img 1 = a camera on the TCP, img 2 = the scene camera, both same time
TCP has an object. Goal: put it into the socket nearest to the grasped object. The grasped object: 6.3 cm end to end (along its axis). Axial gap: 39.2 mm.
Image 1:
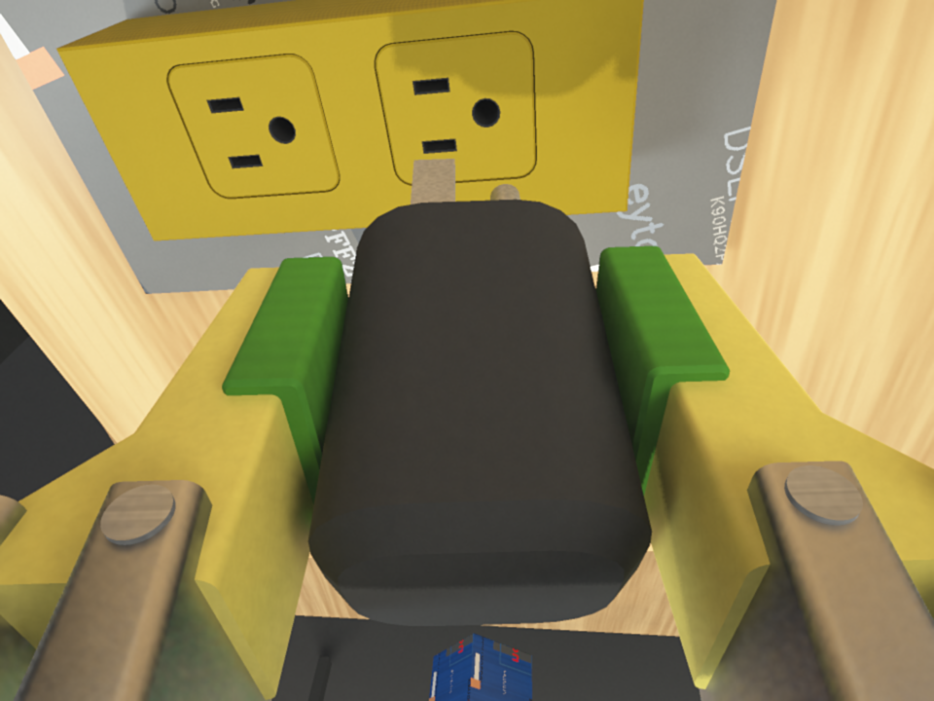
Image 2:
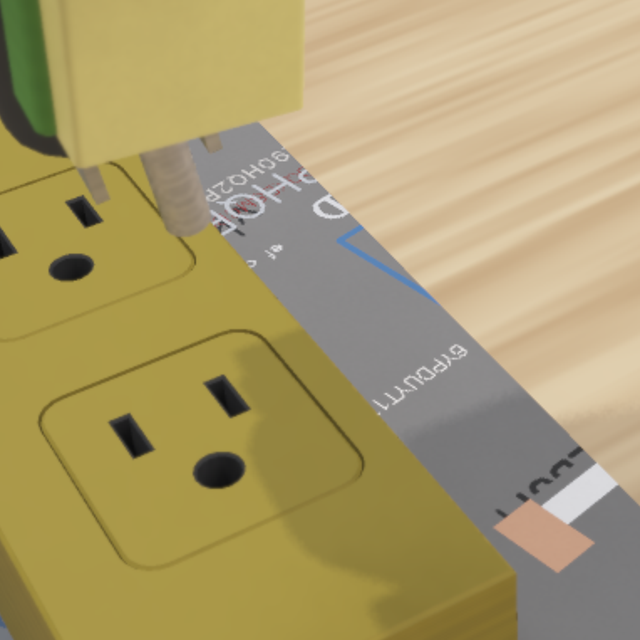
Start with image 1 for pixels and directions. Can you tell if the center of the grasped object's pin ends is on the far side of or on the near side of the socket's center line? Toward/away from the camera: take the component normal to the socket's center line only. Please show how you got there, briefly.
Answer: Image 1: leading end at (468, 196), socket at (458, 115)
Image 2: leading end at (168, 189), socket at (197, 440)
Let g be the gap along the axis, d the offset away from image 1's camera, and s the offset to the right in image 1
s ≈ 4.6 mm
In image 1 it looks 11.5 mm out along the axis: 0.32 g + 0.95 d - 0.05 s = 11.5
In image 2 it looks 25.6 mm out along the axis: 0.73 g - 0.02 d - 0.68 s = 25.6
Solving: g = 39.3 mm, d = -0.9 mm
Final answer: near side
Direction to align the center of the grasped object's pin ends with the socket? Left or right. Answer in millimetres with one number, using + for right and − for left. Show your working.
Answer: Leading end at (468, 196), socket at (458, 115)
Gap along the axis ≈ 39.2 mm
Pushed straight in, it lands at (480, 115)
Its miss has a component of 21.3 px right
Scale that way ≈ 4.66 px/mm
Offset = 21.3 / 4.66 = 4.6 mm
Final answer: -4.6
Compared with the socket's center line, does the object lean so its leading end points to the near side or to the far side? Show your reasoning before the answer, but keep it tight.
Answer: If it were straight, the object would be seen about 26° from end-on
It's seen about 35° from end-on
Its tail end leans 35 - 26 = 9° to the far side, so its leading end points to the near side
Final answer: near side
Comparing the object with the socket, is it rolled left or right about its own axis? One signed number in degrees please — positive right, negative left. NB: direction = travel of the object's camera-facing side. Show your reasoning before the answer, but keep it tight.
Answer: Across its leading end, its midline runs from (418, 197) to (518, 194)
Matched to the socket, that would run from (419, 201) to (518, 190)
So it's rolled about 5° right
Final answer: 5
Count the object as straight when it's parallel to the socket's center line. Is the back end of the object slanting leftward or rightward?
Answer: It slants rightward.
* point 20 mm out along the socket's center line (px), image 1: (450, 151)
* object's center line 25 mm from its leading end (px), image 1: (472, 304)
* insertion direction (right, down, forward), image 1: [0.07, -0.65, 0.76]
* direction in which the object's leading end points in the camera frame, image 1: [-0.02, -0.76, 0.65]
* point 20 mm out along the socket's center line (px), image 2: (176, 310)
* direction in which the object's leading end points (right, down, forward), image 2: [0.16, 0.67, 0.72]
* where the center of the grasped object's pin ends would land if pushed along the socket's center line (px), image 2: (212, 465)
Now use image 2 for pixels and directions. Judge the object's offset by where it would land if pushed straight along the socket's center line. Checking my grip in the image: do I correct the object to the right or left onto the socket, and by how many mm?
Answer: Left, 1.2 mm
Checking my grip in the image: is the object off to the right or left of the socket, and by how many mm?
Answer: Right, 1.2 mm
